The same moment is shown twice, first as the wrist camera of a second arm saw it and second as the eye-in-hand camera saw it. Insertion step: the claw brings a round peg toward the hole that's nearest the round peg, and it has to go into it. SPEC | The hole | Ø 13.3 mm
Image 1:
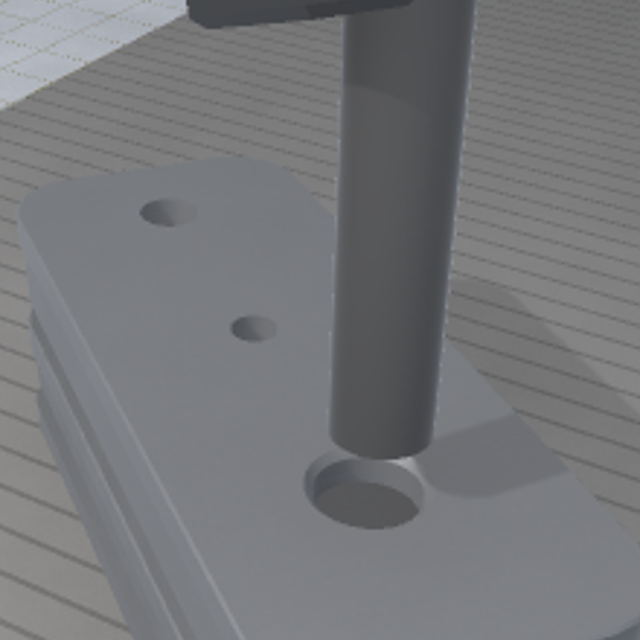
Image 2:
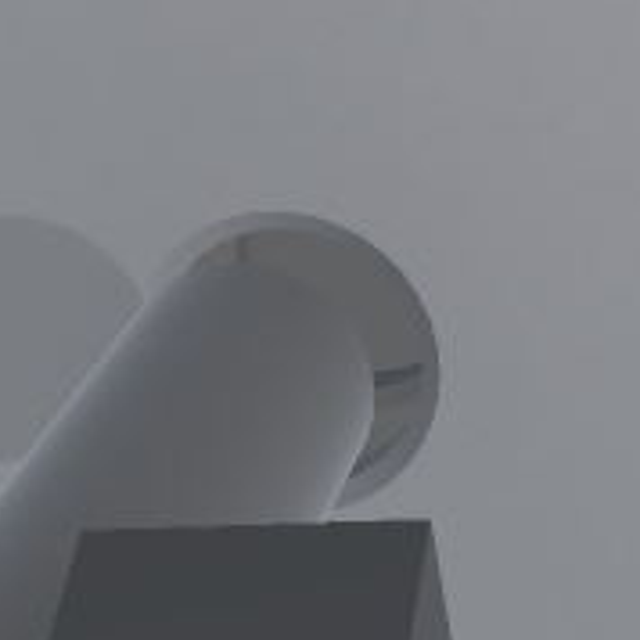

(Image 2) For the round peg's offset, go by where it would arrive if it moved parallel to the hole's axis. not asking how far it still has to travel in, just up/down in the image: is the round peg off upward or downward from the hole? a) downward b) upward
b

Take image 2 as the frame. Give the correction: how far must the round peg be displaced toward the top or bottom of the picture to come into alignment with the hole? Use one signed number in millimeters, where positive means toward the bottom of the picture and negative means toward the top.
+1.3 mm

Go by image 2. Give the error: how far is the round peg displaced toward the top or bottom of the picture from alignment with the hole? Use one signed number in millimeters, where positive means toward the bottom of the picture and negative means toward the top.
-1.3 mm

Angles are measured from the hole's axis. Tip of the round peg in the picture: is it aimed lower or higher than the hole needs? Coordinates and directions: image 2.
higher

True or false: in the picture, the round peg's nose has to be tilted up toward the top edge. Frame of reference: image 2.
False
